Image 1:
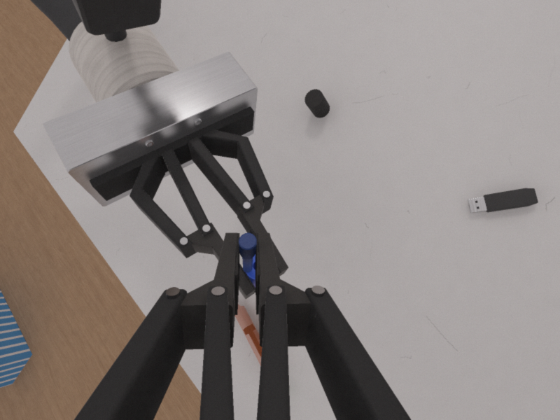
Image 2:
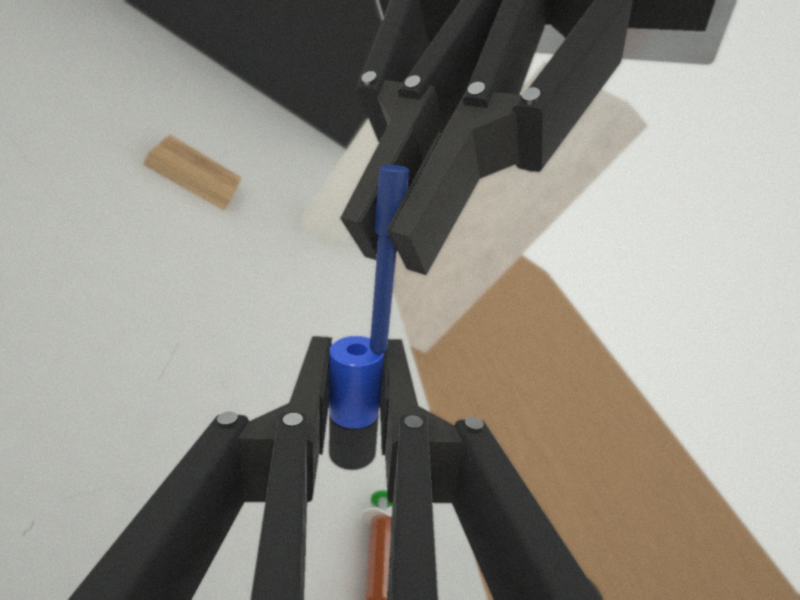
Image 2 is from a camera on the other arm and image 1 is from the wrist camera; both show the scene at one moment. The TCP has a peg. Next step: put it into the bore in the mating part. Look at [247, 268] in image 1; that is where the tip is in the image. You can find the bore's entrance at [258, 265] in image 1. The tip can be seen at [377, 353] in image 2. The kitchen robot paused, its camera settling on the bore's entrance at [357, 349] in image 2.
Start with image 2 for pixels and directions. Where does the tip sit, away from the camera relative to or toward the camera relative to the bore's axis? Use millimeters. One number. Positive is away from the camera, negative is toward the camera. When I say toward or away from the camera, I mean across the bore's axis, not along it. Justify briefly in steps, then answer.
Image 2: tip at [377, 353], bore at [357, 349]
Image 1: tip at [247, 268], bore at [258, 265]
Let g be the gap along the axis, d the offset away from image 2's camera, and s the offset to the right in image 2
s ≈ 6.5 mm
In image 2 it looks -0.9 mm out along the axis: 0.83 g + 0.56 d - 0.02 s = -0.9
In image 1 it looks -2.7 mm out along the axis: 0.25 g - 0.75 d - 0.62 s = -2.7
Solving: g = 0.2 mm, d = -1.7 mm
Answer: -1.7
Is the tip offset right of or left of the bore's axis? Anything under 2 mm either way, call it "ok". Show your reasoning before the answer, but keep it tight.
Tip at [377, 353], bore at [357, 349]
Gap along the axis ≈ 0.2 mm
Pushed straight in, it lands at [377, 353]
Its miss has a component of 21.0 px right
Scale that way ≈ 3.21 px/mm
Offset = 21.0 / 3.21 = 6.5 mm
Answer: right
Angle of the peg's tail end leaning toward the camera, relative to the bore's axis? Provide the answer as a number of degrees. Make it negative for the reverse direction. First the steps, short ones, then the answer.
If it were straight, the peg would be seen about 56° from end-on
It's seen about 57° from end-on
Its tail end leans 57 - 56 = 1° away from the camera, so its tip points toward the camera
Answer: -1
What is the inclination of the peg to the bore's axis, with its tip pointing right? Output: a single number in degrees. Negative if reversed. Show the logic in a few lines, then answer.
Tip at [377, 353]
50 mm back along its center line: [392, 192]
If it were straight, that would be at [389, 193]
The difference has a component of 3.2 px right
At about 3.83 px/mm, that's 3.2 / 3.83 = 0.8 mm
Its tail end leans asin(0.8 / 50) = 1° that way, so its tip points left
Answer: -1
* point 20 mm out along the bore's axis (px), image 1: [259, 256]
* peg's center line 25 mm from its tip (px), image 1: [247, 258]
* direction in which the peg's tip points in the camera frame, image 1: [-0.09, 0.38, 0.92]
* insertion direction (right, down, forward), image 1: [-0.10, 0.41, 0.91]
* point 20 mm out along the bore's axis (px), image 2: [359, 292]
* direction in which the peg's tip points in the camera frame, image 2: [-0.10, 0.89, 0.44]
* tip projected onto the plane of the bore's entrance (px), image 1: [247, 269]
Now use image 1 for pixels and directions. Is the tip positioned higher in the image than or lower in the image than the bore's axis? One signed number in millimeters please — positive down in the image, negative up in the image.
2.2
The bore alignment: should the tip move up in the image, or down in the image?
up
